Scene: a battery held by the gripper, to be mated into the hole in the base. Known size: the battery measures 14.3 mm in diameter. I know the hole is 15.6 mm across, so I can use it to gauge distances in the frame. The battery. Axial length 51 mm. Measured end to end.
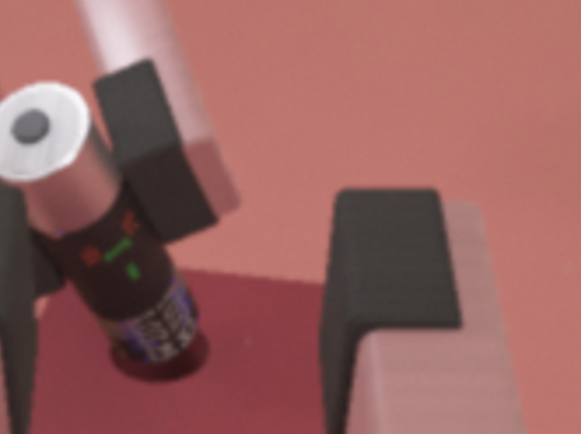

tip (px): (154, 321)
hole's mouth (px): (159, 349)
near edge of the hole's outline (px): (160, 383)
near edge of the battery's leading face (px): (160, 361)
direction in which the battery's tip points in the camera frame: [0.32, 0.46, 0.83]
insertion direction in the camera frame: [0.05, 0.77, 0.64]
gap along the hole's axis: 5.7 mm
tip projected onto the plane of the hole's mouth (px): (155, 350)
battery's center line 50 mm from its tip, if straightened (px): (142, 22)

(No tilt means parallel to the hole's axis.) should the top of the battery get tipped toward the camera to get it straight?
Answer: no

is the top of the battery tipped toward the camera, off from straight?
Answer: yes
